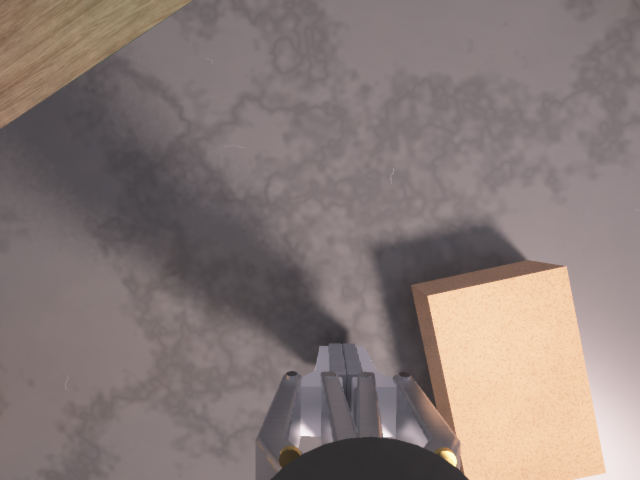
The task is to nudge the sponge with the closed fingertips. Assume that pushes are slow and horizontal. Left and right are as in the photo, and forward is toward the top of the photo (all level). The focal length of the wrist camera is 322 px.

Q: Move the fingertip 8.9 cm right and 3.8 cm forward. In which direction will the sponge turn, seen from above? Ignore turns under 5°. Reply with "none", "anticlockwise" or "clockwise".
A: clockwise
